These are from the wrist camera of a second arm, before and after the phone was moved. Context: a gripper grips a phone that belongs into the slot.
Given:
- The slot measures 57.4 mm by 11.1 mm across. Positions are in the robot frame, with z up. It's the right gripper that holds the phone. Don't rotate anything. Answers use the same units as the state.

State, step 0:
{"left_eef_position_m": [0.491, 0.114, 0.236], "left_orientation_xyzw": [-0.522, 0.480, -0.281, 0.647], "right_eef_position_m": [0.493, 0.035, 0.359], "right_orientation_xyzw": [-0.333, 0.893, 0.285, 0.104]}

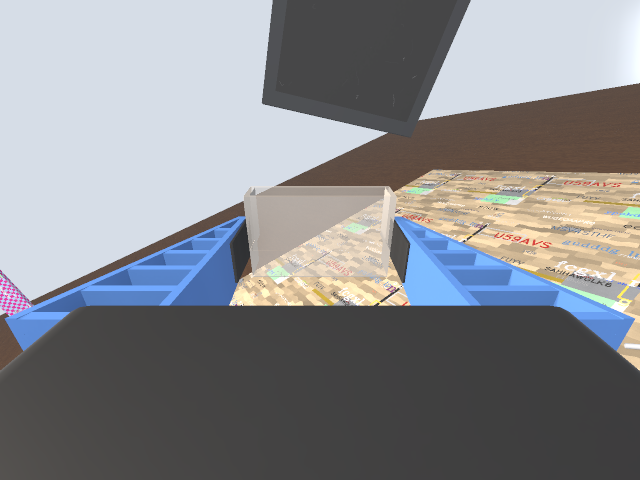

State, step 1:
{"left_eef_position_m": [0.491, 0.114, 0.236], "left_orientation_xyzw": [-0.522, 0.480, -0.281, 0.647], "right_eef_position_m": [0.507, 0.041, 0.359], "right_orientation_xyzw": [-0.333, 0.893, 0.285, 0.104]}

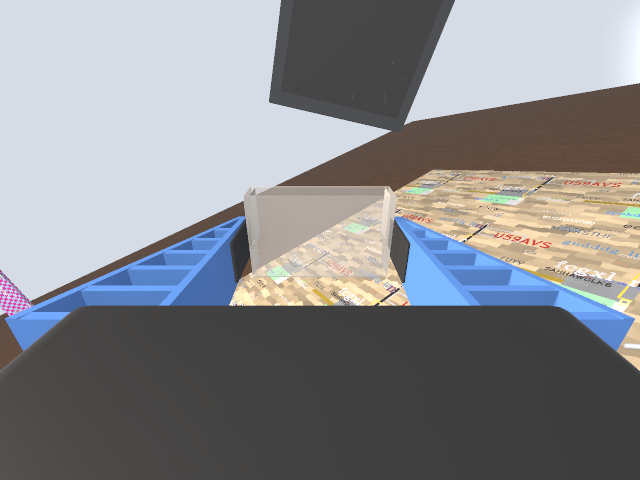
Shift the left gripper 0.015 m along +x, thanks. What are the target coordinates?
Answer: [0.506, 0.114, 0.236]
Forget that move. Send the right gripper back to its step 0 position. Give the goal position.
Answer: [0.493, 0.035, 0.359]
